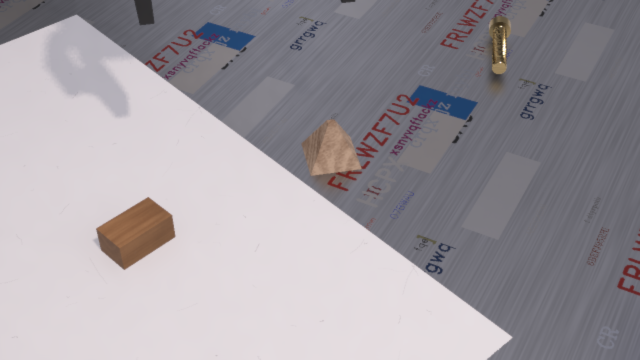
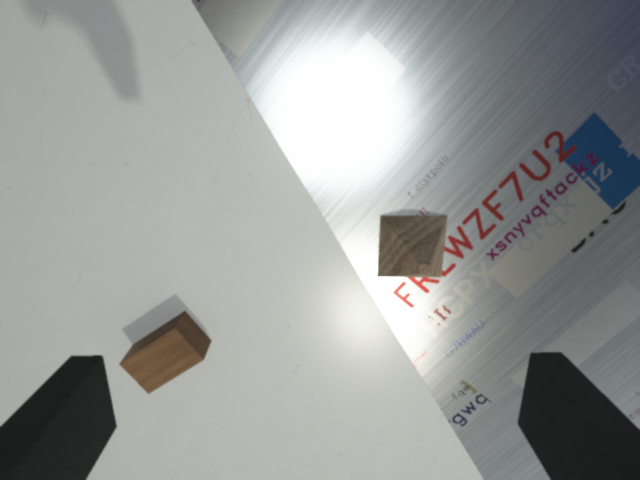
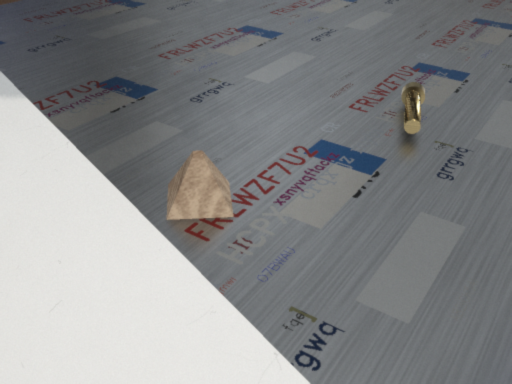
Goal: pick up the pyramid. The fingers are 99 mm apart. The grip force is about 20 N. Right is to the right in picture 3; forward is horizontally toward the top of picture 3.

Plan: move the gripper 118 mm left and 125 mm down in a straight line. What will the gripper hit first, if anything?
The table
